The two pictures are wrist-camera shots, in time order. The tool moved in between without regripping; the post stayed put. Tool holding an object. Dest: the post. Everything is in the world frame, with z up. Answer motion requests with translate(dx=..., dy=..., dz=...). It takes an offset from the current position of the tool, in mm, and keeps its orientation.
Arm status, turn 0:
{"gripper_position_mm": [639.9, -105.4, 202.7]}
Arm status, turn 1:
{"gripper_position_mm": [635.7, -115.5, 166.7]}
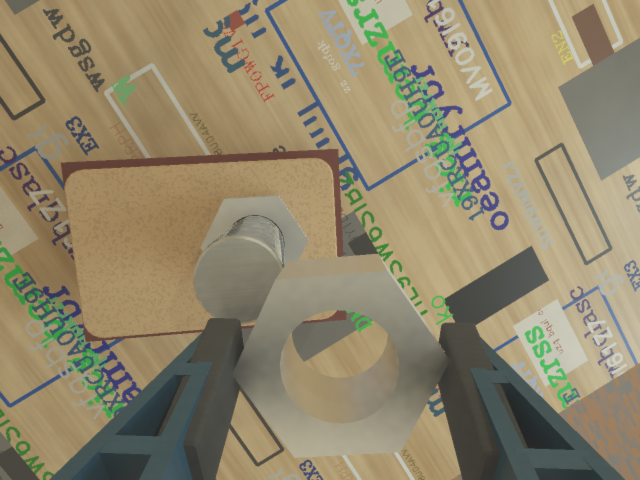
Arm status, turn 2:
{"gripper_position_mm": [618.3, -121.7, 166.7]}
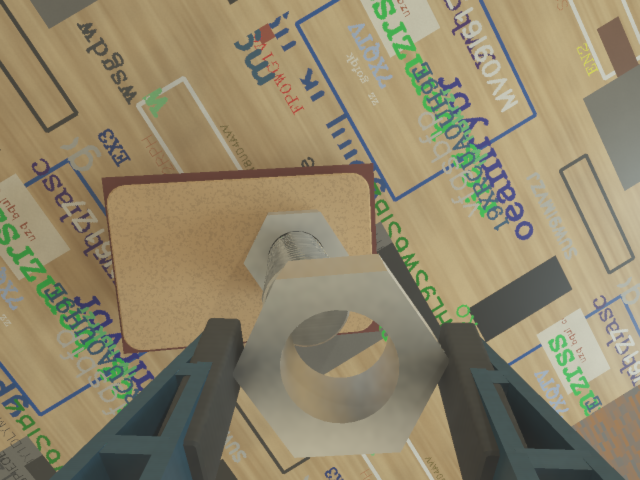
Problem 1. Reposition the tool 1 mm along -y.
translate(dx=0.0, dy=-1.0, dz=0.0)
